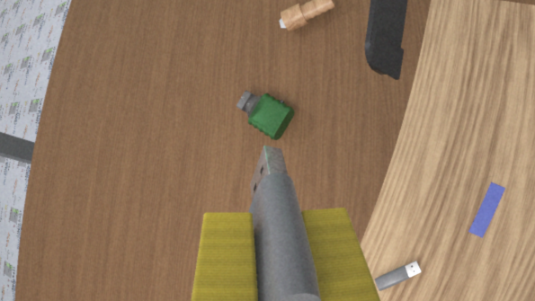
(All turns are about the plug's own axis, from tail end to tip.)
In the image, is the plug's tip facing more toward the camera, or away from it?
Away

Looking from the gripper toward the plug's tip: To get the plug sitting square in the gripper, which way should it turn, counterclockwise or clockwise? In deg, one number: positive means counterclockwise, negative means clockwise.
14
